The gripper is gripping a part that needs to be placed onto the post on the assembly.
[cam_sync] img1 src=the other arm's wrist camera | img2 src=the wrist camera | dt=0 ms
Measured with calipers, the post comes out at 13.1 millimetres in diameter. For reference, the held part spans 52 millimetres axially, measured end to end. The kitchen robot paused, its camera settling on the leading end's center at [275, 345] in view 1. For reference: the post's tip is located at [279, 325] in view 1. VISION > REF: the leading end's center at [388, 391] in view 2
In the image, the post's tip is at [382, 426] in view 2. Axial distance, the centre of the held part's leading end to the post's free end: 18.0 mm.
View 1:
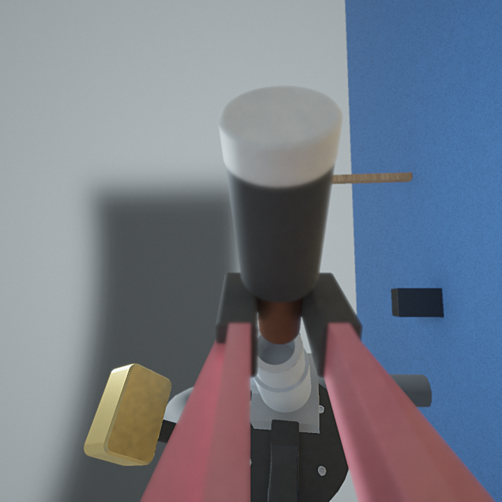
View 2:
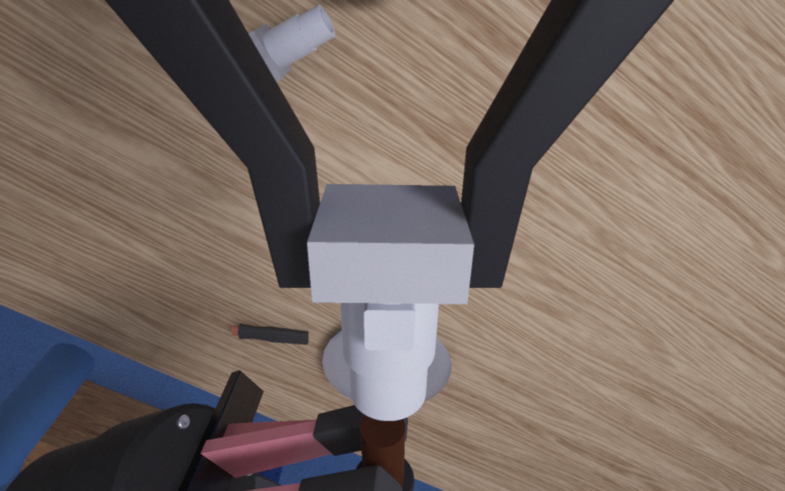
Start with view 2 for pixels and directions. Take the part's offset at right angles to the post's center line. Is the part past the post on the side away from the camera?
No
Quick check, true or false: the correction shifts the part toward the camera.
False
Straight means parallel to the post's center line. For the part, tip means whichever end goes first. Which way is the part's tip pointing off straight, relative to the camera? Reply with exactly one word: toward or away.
toward
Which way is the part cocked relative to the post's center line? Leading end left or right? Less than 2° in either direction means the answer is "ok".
ok
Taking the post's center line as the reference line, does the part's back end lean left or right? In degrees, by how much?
1° right
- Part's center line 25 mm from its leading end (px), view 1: [281, 372]
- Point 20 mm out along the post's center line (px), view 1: [279, 353]
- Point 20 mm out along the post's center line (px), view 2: [381, 381]
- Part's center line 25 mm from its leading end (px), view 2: [389, 314]
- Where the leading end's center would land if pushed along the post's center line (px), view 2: [388, 431]
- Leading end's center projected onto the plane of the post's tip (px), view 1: [274, 320]
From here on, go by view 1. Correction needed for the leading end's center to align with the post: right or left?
Right
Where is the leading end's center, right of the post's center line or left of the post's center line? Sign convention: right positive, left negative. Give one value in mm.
-1.5
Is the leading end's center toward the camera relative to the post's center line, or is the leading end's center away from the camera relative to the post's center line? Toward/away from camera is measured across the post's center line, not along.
Away
